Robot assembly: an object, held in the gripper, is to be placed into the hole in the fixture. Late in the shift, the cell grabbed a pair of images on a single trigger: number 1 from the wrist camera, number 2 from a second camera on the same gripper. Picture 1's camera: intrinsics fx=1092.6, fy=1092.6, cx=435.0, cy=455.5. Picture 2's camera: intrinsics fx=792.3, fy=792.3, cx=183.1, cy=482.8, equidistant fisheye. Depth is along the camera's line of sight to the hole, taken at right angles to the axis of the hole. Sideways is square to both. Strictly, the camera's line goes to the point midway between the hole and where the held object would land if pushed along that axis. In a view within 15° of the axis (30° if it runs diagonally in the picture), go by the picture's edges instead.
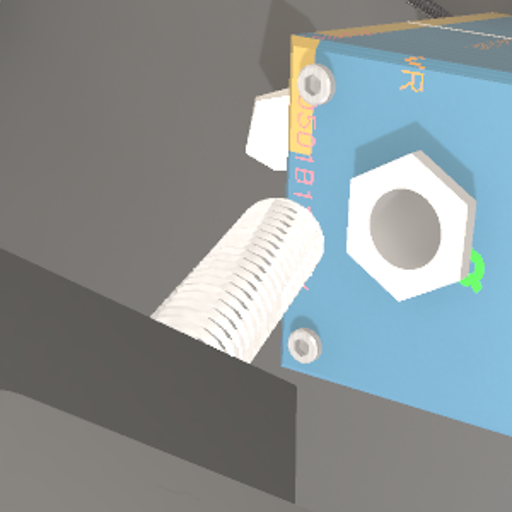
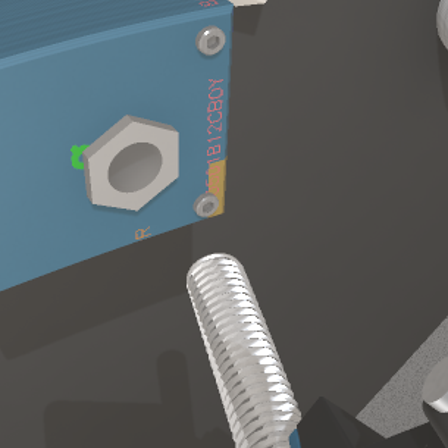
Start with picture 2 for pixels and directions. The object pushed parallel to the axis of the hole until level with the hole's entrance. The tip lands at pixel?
(141,186)
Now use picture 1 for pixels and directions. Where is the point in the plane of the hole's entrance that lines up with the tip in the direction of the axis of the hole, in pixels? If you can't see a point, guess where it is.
(400,193)
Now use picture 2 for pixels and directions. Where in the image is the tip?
(214,275)
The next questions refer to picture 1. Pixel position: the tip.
(283,237)
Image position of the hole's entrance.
(404,229)
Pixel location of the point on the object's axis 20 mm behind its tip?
(223,313)
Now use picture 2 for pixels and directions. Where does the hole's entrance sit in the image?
(135,167)
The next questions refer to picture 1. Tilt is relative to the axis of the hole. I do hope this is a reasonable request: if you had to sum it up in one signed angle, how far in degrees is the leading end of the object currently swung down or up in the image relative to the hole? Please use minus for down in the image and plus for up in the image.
+13.9°
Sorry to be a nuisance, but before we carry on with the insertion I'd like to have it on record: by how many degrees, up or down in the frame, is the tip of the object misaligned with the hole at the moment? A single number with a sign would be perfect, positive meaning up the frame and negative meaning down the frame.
+13.9°
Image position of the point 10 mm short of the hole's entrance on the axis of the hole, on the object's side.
(367,245)
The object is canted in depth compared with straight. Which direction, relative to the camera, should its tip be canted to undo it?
Toward the camera
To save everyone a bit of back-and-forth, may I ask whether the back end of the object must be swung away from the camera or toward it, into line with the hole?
Away
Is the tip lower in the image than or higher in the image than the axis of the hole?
higher
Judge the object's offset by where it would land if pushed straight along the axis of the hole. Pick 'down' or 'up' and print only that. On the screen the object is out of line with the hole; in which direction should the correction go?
down
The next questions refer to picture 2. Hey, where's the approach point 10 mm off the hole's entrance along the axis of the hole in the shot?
(159,196)
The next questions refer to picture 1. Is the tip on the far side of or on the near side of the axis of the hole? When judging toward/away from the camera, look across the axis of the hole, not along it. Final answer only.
near side
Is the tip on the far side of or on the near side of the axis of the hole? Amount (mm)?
near side, 1.5 mm
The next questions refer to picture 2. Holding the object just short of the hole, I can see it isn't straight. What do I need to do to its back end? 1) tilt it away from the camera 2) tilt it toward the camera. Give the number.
1
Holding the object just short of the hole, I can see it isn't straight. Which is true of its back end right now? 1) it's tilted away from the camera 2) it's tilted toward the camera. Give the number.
2
